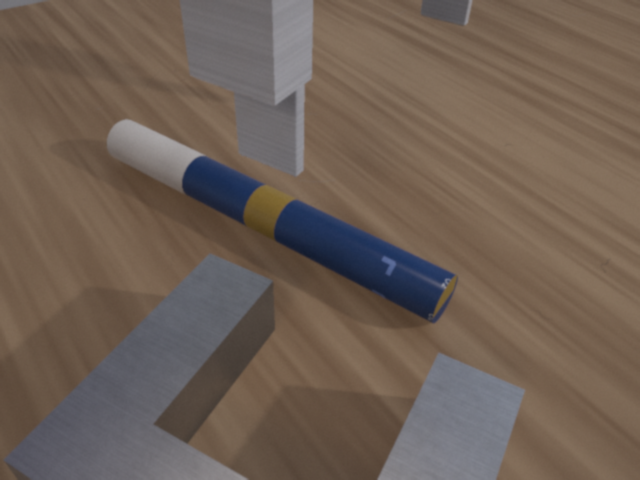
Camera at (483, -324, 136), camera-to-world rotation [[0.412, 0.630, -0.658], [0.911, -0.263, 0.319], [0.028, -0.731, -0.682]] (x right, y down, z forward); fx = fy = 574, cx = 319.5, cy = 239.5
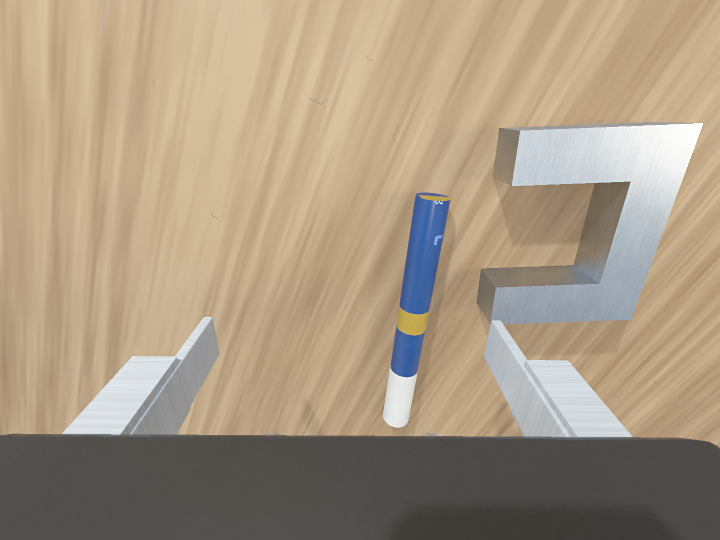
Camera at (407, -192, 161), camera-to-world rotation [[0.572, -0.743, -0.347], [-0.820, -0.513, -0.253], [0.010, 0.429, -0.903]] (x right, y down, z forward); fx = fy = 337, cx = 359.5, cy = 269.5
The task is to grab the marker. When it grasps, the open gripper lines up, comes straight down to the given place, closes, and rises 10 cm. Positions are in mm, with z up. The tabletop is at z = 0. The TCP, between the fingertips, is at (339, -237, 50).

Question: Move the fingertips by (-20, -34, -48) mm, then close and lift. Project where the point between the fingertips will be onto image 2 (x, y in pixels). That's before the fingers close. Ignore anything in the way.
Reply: (382, 336)

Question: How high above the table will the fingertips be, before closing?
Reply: 2 mm

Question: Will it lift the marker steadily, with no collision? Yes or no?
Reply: Yes

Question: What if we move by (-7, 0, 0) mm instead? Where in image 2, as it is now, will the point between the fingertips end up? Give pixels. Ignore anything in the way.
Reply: (343, 348)

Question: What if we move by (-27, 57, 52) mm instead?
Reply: (99, 430)

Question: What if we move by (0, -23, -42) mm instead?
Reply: (389, 308)

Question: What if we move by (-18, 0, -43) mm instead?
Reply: (334, 310)

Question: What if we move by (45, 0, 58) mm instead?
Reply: (476, 360)

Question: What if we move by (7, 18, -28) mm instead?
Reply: (330, 269)
